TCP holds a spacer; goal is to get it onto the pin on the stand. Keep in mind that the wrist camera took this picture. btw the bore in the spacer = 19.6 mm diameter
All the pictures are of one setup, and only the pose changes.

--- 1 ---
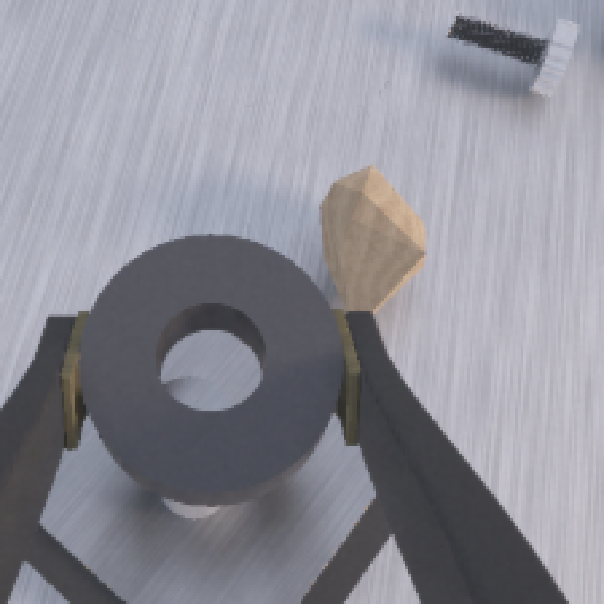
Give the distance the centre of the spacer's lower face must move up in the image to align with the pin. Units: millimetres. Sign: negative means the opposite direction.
-6.7
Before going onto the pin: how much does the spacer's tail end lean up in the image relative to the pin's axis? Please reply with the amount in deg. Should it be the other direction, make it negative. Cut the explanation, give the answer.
0
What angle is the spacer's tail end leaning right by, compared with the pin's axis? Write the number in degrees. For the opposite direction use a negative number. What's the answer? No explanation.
0
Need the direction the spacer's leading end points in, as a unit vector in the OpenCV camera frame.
[-0.01, 0.45, 0.89]

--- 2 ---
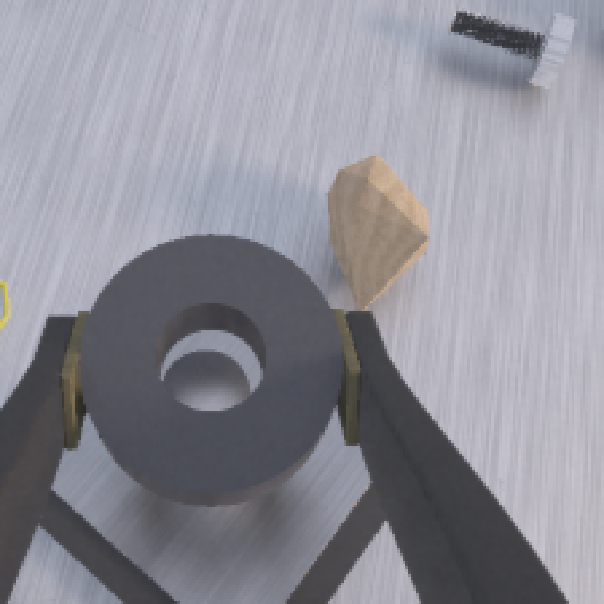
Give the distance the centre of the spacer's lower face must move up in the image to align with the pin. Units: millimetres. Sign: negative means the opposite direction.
+1.3
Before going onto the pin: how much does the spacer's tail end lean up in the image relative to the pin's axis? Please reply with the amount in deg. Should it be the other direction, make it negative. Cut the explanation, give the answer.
0
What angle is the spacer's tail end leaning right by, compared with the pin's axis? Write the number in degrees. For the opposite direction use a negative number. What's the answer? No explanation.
0
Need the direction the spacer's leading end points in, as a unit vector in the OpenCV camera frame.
[-0.01, 0.45, 0.89]

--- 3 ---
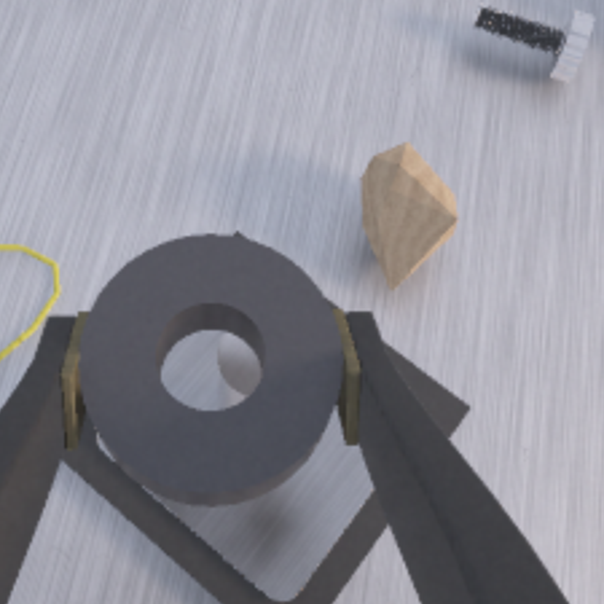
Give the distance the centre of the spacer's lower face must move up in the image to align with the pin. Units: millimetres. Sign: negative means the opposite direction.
+13.0
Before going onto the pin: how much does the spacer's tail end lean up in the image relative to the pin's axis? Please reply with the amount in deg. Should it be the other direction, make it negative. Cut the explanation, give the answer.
0
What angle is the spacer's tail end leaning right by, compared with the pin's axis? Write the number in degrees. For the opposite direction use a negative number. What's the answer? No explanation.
0
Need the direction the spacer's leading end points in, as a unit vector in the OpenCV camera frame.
[-0.01, 0.45, 0.89]

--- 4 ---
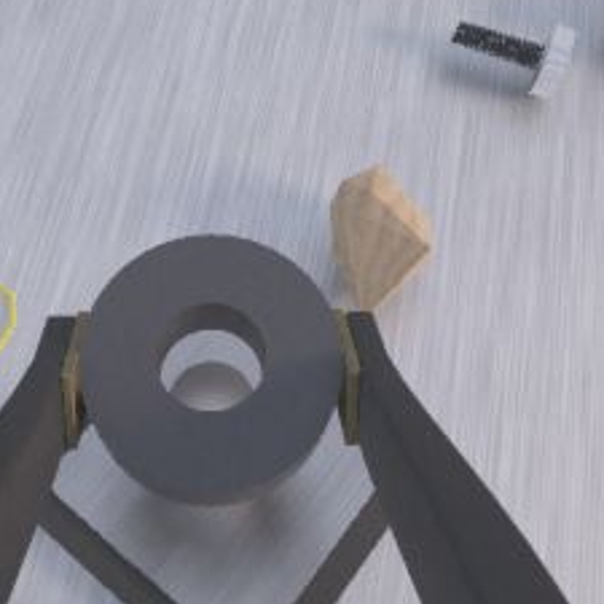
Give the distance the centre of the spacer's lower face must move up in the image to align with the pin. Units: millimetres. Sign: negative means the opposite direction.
0.0
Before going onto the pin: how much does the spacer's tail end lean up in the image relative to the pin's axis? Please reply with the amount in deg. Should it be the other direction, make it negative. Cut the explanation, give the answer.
0
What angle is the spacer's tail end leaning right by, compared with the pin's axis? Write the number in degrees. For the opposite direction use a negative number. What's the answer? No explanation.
0
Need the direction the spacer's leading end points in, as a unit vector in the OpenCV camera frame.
[-0.01, 0.45, 0.89]

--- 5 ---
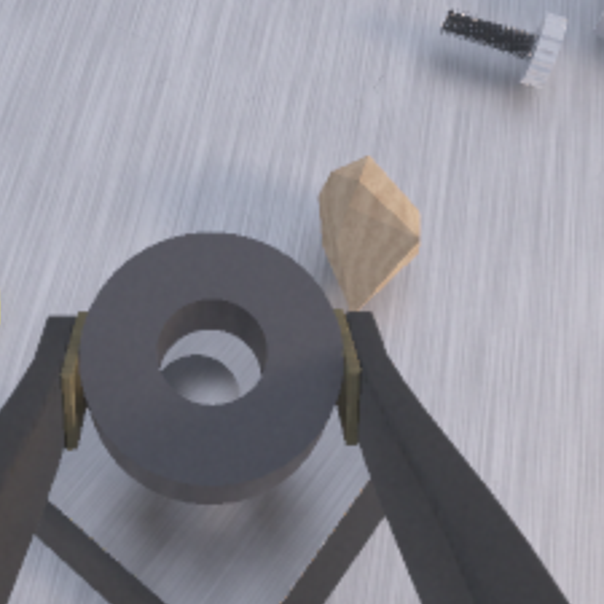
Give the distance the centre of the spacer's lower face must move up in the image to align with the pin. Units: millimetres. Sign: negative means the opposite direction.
-0.1
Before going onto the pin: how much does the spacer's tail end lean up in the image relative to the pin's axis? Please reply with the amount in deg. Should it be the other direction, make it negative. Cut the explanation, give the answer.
+3
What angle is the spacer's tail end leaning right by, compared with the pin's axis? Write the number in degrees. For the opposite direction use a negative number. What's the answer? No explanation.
+1
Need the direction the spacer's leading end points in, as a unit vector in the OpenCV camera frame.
[-0.04, 0.50, 0.87]

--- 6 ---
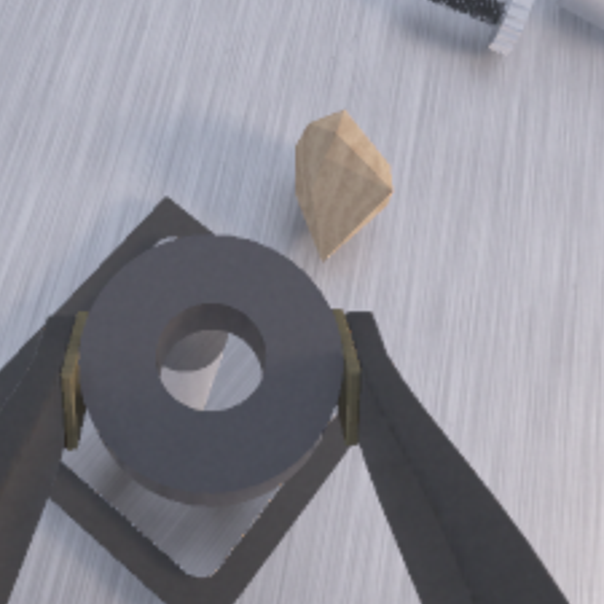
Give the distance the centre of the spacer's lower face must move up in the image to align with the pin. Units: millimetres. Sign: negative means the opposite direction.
+14.8
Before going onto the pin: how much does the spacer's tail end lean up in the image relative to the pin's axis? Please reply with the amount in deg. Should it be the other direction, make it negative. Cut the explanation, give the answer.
+2
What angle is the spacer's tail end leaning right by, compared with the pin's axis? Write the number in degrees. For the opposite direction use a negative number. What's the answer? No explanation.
-5
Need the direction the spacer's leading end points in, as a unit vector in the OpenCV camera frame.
[-0.01, 0.45, 0.89]

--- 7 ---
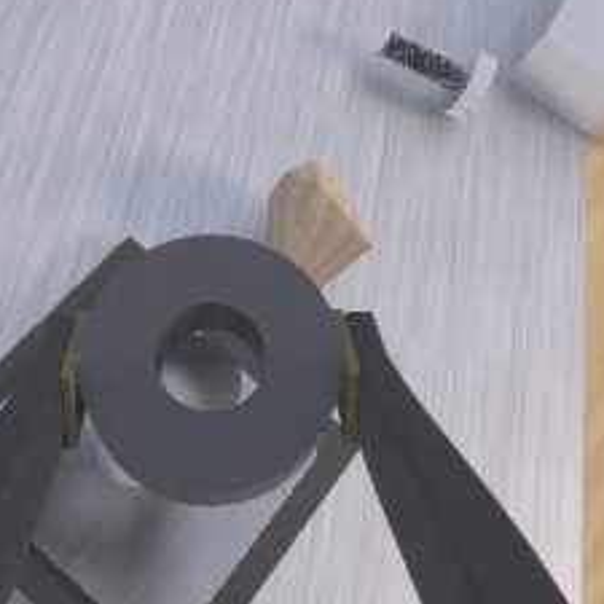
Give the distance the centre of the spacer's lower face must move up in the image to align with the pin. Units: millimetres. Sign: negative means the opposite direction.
+1.8
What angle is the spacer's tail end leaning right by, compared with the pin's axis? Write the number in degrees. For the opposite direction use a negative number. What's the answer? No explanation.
-15
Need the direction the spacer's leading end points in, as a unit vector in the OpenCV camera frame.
[-0.01, 0.45, 0.89]

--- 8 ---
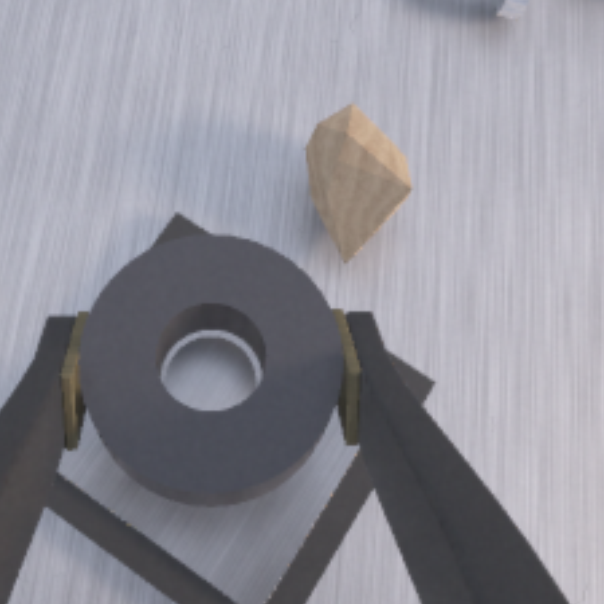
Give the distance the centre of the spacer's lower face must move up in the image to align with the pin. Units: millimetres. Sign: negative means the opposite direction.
+1.7
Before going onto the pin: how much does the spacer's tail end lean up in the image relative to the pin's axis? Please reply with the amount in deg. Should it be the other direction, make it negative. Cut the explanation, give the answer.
+6
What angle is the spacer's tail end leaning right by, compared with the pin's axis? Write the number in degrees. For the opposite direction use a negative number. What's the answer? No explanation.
-1
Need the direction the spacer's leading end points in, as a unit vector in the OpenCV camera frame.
[-0.01, 0.45, 0.89]
